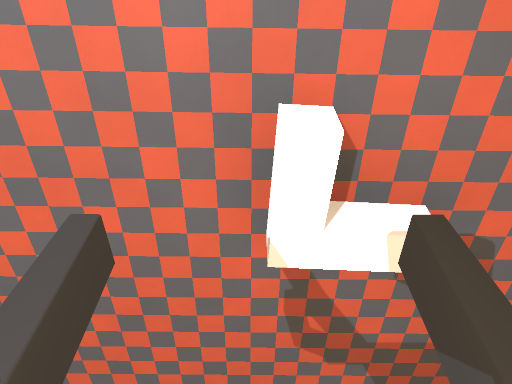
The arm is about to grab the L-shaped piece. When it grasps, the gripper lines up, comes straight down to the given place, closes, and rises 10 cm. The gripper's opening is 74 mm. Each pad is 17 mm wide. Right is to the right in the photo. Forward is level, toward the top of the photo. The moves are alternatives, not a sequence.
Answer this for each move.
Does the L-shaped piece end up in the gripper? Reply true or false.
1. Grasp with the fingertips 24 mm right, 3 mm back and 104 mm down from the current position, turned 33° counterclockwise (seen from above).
false
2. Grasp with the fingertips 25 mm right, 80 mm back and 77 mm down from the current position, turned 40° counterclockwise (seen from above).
false
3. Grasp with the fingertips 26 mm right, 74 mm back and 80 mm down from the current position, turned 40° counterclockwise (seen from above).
false
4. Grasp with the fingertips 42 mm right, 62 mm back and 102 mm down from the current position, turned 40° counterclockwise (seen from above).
false
